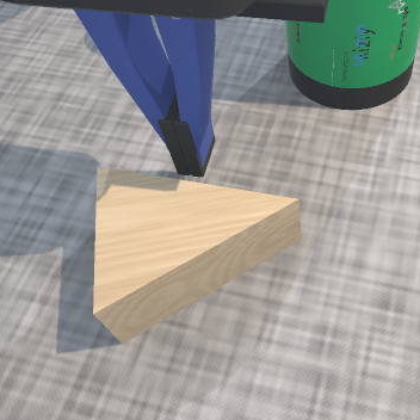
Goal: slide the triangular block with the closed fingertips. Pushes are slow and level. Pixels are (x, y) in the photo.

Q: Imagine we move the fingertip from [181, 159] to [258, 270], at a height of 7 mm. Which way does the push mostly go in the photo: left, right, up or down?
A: down

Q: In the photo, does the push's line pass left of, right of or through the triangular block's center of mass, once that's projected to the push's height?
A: Right of it

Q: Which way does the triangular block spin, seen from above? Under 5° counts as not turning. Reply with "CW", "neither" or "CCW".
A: CW
